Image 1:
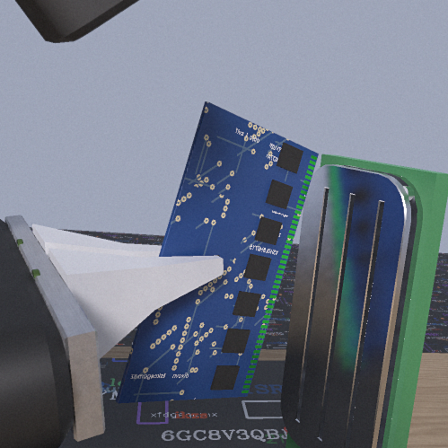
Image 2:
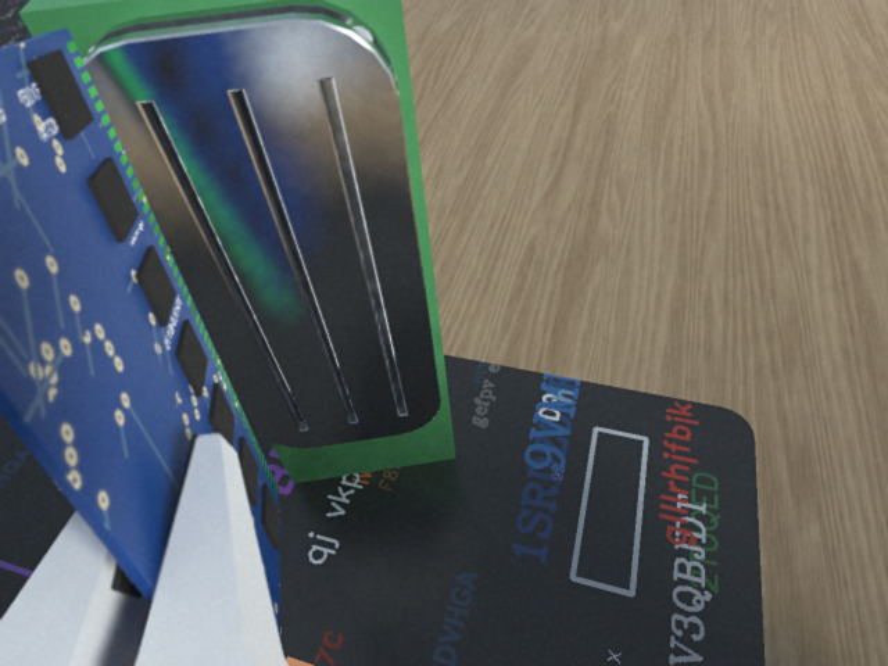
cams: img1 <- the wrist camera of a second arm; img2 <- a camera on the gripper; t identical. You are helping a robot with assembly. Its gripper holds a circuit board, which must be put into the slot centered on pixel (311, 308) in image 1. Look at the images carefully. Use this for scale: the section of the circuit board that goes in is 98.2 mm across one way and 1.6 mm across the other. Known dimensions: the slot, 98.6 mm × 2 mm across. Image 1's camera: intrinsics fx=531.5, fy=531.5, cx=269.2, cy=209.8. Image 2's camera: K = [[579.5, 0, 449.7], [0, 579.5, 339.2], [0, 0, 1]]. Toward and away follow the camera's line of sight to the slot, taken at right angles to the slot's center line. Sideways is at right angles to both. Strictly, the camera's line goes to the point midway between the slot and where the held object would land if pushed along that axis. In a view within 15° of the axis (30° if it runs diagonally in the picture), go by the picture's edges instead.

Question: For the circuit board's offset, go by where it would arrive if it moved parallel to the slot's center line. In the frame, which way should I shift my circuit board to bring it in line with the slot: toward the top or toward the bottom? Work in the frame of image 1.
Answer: bottom

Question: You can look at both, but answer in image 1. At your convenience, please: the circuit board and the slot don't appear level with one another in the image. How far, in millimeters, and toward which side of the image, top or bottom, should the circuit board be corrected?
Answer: Toward the bottom, 14.8 mm

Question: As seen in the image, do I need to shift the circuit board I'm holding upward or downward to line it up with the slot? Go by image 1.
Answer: downward

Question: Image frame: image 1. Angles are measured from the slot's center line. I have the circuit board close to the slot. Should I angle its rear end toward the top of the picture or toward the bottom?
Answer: Bottom

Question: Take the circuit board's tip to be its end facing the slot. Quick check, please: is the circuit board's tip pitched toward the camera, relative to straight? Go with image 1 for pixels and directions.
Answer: No
